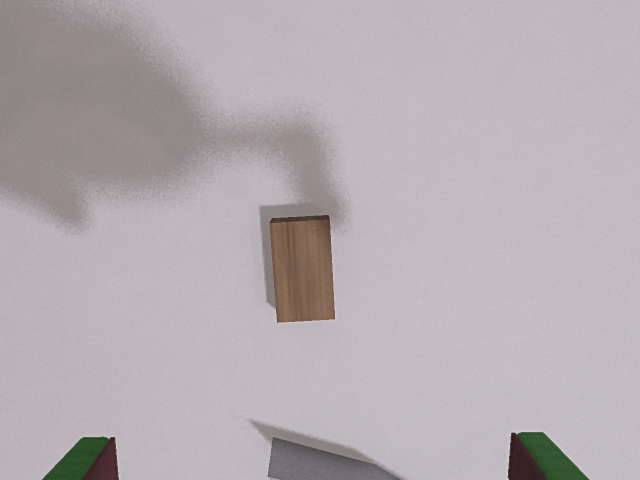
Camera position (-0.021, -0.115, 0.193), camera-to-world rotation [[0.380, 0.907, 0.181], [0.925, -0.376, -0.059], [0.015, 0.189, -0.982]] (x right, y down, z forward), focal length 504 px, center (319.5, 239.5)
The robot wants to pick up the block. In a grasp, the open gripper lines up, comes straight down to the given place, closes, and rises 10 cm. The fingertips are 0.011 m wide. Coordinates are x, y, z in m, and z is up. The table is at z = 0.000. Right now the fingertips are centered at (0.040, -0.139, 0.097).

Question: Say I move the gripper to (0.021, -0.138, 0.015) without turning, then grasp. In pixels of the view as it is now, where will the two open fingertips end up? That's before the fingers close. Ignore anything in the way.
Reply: (184, 277) and (412, 275)

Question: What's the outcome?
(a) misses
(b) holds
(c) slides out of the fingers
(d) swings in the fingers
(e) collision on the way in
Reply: a

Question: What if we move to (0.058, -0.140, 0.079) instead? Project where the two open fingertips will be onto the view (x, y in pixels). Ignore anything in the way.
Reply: (175, 477) and (502, 473)

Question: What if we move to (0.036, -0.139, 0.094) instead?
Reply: (114, 434) and (497, 430)

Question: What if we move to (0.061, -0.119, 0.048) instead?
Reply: (267, 394) and (532, 391)

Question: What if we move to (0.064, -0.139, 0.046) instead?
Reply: (212, 425) and (472, 422)

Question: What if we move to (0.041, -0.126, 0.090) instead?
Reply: (184, 425) and (553, 421)
